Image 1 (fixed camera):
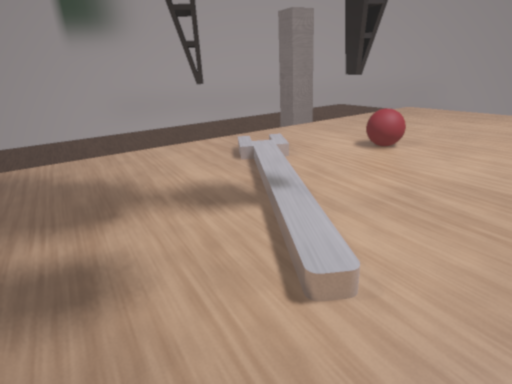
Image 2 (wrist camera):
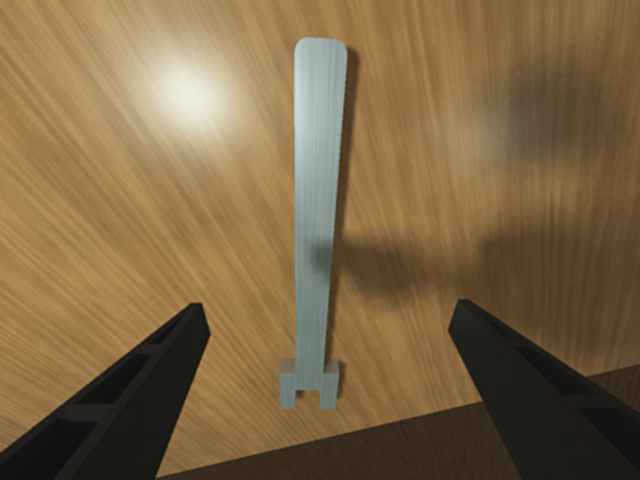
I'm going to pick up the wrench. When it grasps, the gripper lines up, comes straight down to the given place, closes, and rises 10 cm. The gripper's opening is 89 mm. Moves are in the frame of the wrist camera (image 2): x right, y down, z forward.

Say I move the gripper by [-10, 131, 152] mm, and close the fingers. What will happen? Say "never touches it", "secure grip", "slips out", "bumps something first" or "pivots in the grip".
pivots in the grip
